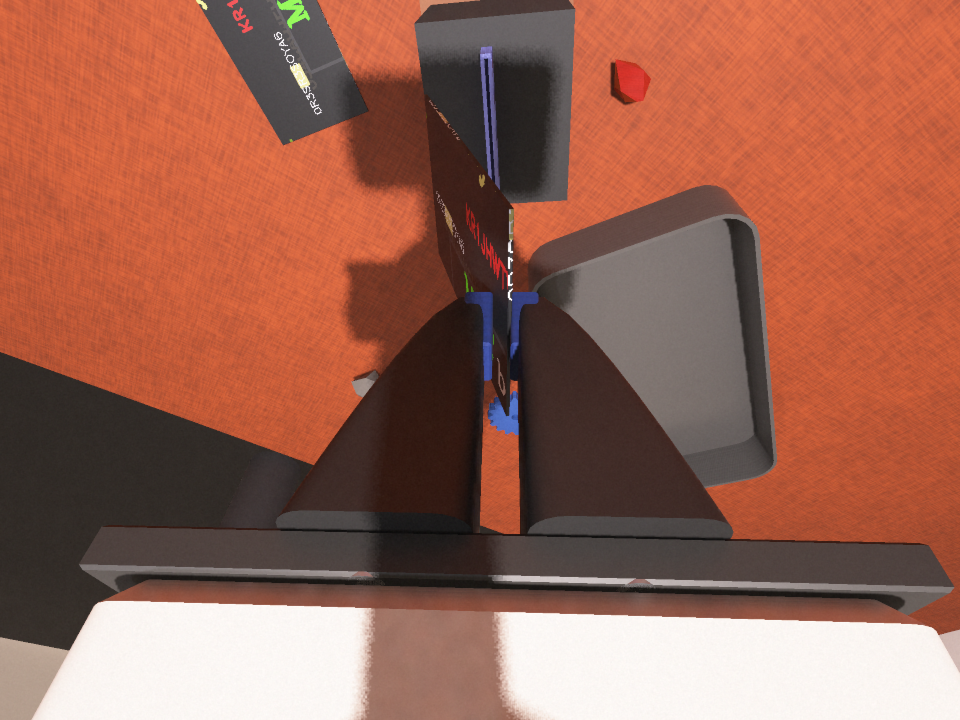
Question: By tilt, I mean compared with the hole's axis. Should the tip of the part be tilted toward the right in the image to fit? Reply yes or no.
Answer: yes
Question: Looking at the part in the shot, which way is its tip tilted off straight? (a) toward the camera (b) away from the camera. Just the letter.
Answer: b
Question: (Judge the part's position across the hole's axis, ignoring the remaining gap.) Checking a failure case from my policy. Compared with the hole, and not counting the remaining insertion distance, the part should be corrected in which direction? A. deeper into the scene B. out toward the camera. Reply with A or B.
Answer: B
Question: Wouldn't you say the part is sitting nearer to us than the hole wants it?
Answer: No
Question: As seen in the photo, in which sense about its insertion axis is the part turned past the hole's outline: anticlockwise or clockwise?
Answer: clockwise
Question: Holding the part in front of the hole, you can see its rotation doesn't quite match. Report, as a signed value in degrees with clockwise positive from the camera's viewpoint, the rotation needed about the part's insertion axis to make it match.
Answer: -3 degrees
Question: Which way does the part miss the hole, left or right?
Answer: left
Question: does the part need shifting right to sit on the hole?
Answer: yes
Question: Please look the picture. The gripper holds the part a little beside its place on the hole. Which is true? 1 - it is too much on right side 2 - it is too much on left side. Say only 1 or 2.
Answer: 2
